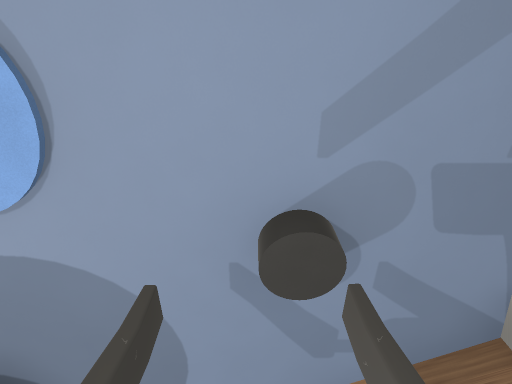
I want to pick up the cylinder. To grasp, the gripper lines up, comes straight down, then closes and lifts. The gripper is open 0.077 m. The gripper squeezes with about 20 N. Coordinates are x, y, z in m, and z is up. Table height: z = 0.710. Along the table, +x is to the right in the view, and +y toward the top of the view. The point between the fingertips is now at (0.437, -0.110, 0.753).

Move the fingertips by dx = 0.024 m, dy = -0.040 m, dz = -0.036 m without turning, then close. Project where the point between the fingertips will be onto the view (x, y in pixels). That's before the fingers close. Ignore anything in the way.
(292, 302)

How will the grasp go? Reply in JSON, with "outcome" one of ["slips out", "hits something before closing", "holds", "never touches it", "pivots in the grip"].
{"outcome": "never touches it"}
